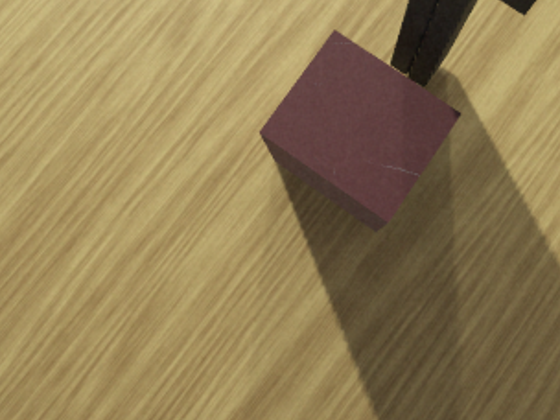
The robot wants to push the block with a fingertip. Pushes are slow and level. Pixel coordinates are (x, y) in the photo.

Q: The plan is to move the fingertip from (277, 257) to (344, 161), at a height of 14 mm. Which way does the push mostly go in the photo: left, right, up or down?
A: up

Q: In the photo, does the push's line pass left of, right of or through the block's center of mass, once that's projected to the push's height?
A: Through it

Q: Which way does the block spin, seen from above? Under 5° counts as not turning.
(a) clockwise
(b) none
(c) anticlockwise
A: b
